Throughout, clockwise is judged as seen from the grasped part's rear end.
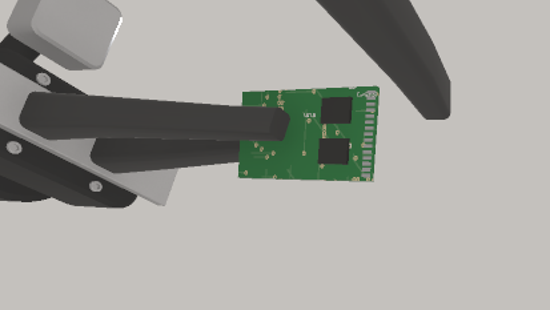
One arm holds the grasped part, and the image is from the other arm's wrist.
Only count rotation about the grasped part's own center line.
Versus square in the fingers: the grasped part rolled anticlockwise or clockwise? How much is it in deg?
clockwise, 18°
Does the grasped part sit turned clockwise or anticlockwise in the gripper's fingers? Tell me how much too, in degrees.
clockwise, 18°
